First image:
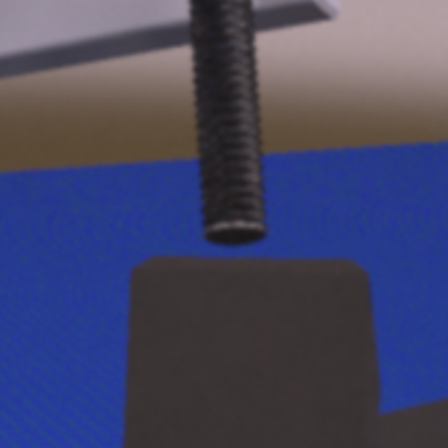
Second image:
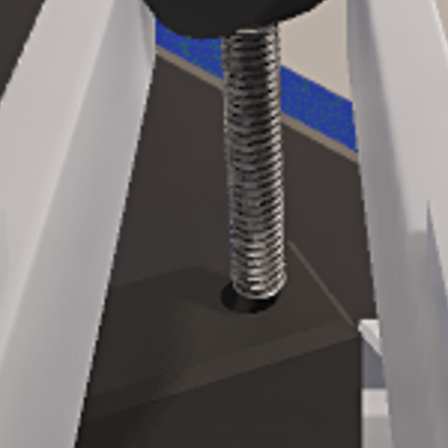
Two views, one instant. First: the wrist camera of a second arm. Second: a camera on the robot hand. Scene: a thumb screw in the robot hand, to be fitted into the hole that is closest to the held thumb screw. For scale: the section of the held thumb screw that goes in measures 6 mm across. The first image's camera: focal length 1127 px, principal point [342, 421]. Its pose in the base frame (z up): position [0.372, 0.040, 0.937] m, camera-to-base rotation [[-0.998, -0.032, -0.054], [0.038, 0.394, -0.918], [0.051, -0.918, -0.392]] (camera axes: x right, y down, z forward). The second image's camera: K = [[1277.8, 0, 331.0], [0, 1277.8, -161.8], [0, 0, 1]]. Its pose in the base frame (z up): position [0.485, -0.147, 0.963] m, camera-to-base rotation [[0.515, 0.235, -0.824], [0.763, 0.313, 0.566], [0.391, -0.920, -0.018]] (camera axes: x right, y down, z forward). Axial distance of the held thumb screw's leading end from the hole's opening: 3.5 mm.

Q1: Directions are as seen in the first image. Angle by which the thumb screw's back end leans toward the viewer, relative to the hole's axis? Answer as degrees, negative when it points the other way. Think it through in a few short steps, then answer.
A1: Tip at [235, 237]
20 mm back along its center line: [222, 25]
If it were straight, that would be at [243, 19]
The difference has a component of 5.8 px away from the viewer
At about 4.67 px/mm, that's 5.8 / 4.67 = 1.2 mm
Its back end leans asin(1.2 / 20) = 3° that way, so its tip points toward the viewer
So: -3
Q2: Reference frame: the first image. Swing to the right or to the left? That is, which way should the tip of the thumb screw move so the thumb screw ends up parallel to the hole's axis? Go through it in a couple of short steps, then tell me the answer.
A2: Tip at [235, 237]
20 mm back along its center line: [222, 25]
If it were straight, that would be at [243, 19]
The difference has a component of 20.9 px to the left
At about 11.09 px/mm, that's 20.9 / 11.09 = 1.9 mm
Its back end leans asin(1.9 / 20) = 5° that way, so its tip points to the right
So: left
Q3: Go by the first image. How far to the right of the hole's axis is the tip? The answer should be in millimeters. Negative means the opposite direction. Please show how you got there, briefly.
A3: Tip at [235, 237], hole at [265, 276]
Gap along the axis ≈ 3.5 mm
Pushed straight in, it lands at [234, 276]
Its miss has a component of 31.5 px to the left
Scale that way ≈ 11.32 px/mm
Offset = 31.5 / 11.32 = 2.8 mm
So: -2.8
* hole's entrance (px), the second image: [249, 295]
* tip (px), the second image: [258, 281]
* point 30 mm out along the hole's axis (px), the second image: [243, 49]
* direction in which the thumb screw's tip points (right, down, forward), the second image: [0.01, 0.92, 0.38]
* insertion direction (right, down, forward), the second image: [0.00, 0.96, 0.28]
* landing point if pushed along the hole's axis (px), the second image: [259, 309]
